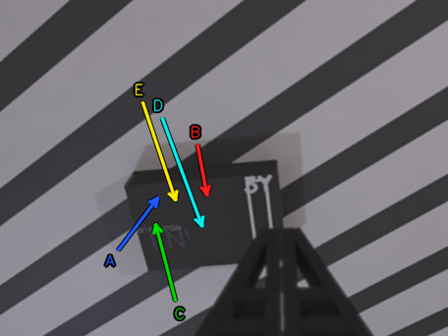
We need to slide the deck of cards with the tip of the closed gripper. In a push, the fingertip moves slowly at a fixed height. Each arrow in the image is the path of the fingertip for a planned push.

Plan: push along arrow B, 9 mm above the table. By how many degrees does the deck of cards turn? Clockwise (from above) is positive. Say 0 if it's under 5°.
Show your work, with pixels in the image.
The push goes from (197, 145) to (206, 194).
In the image, it goes mostly down.
The center of mass is at (211, 216).
The push's line passes through the center of mass.
Pushing down, through the center of mass, slides it with almost no turn.
Answer: 0
